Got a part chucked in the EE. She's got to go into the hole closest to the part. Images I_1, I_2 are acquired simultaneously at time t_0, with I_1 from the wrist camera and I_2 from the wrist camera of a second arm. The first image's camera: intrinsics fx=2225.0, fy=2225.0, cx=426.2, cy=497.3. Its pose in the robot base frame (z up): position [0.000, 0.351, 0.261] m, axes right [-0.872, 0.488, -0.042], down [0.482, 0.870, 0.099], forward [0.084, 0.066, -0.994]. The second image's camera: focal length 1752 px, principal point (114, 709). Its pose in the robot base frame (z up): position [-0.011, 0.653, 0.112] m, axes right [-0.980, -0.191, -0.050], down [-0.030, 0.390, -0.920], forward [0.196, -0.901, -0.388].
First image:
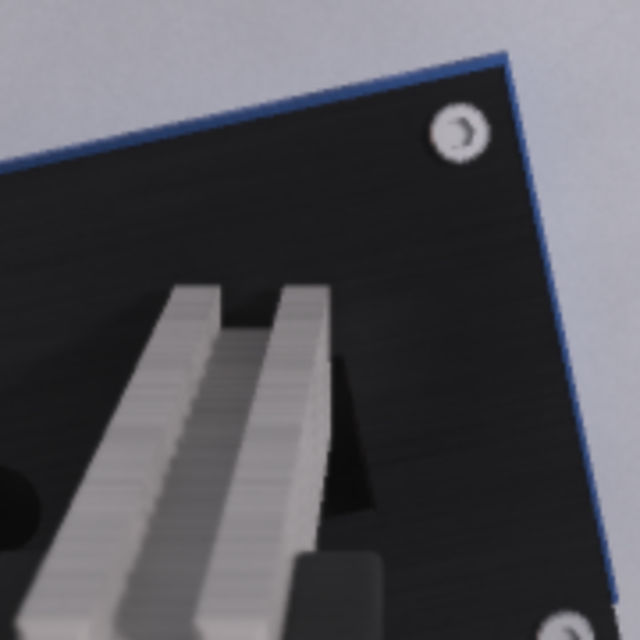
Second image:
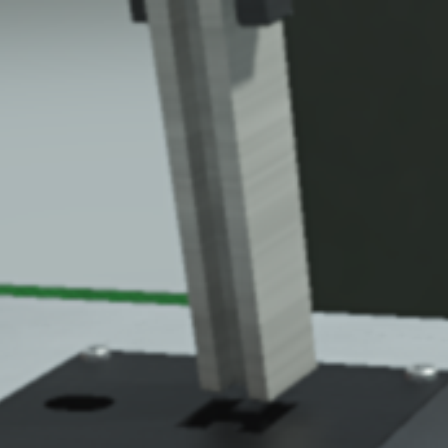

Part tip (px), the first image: (254, 358)
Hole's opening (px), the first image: (279, 450)
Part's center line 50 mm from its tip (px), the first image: (206, 525)
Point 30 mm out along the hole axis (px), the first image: (249, 507)
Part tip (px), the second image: (259, 380)
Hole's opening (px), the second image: (237, 414)
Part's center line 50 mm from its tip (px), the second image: (224, 96)
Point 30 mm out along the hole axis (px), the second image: (226, 241)
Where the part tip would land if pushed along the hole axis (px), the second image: (260, 397)
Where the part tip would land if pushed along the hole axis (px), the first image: (257, 354)

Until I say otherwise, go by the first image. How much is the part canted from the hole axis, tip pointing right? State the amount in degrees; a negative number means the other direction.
-1

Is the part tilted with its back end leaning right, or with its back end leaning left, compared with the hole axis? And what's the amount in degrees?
Right, 1°

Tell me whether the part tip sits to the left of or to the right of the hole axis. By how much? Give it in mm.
Left, 2 mm

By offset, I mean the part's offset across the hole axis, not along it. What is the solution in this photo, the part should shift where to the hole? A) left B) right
B

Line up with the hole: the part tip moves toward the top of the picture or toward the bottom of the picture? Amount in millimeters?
Down, 10 mm

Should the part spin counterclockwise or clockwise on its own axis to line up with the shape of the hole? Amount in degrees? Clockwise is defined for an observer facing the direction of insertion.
Counterclockwise, 12°

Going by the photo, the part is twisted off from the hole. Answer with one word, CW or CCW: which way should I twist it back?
CCW

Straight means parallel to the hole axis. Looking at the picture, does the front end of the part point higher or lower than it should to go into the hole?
higher

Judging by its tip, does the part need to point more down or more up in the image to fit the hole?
down

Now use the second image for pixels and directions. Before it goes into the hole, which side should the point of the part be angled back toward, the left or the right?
It should be angled back toward the left.

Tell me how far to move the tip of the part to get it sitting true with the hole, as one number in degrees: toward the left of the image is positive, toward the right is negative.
4°

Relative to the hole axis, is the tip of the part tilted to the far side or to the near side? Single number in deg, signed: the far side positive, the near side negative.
7

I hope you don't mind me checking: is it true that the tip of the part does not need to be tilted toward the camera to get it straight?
No
